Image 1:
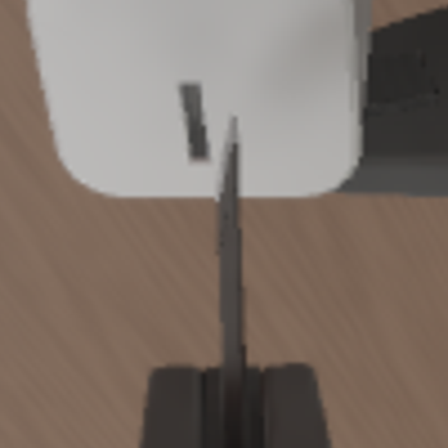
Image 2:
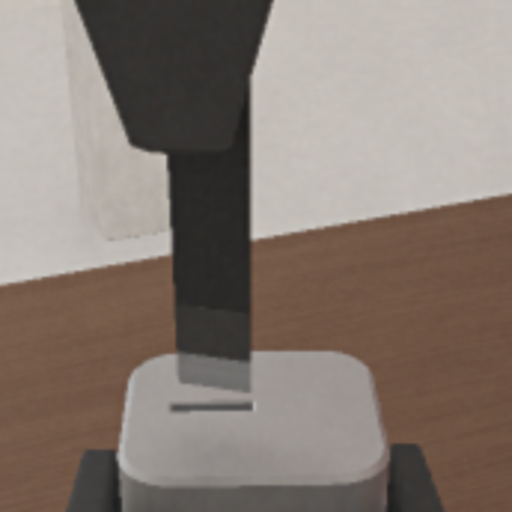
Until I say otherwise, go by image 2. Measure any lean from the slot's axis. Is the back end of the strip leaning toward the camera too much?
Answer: Yes

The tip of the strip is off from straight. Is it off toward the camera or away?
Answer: away

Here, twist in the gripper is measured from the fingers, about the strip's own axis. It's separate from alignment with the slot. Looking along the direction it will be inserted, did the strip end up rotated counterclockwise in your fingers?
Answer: No

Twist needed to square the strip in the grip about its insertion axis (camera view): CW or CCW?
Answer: CCW

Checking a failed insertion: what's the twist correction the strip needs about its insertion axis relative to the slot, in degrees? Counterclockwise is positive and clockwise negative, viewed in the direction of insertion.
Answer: 16°

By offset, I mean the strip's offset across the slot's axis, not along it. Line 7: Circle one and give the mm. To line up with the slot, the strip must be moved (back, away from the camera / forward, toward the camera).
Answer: Back, away from the camera, 3.6 mm

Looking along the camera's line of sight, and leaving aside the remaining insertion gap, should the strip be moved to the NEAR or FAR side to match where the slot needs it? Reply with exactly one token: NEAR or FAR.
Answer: FAR

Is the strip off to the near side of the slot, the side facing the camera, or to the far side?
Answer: near
